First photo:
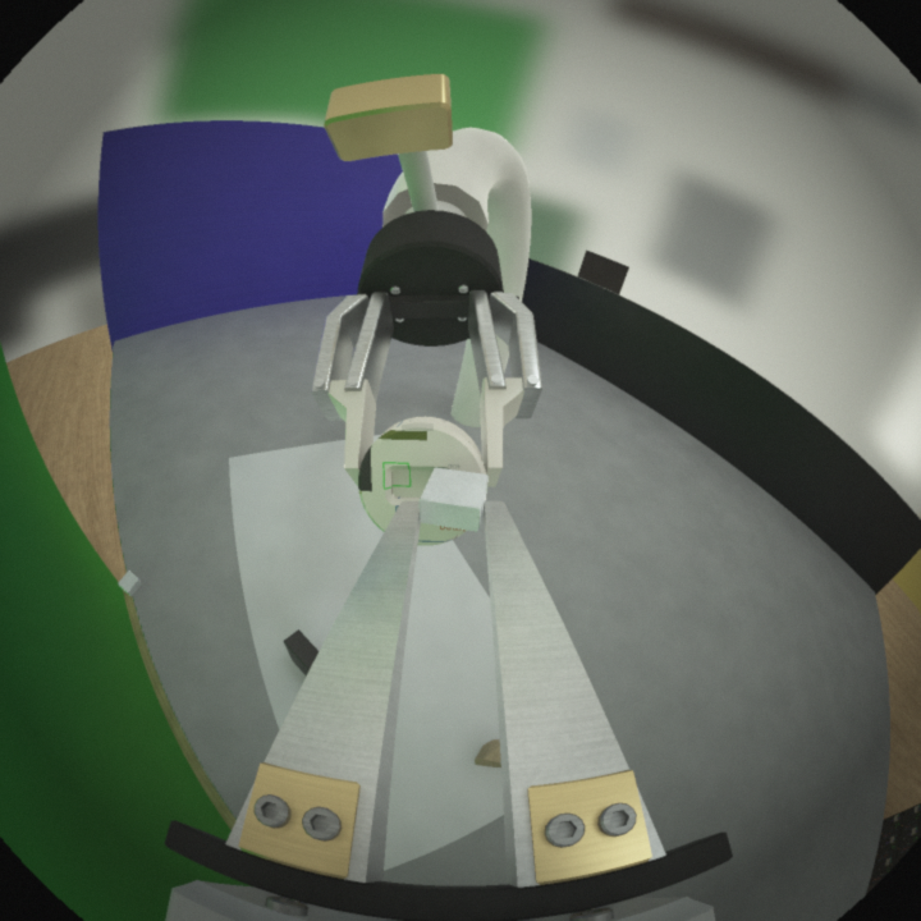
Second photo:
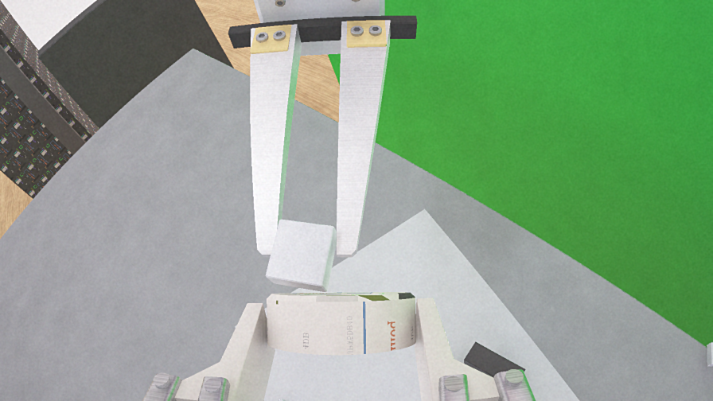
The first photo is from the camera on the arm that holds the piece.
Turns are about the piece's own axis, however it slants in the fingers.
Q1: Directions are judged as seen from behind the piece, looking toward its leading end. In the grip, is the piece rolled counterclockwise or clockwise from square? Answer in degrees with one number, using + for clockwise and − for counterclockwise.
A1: 3
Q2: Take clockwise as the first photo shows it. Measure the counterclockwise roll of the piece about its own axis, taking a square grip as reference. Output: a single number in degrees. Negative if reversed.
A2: -3
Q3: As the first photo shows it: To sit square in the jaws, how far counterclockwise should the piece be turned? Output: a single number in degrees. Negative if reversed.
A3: 3
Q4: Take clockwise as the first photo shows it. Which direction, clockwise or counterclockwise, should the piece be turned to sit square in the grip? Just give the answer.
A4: counterclockwise
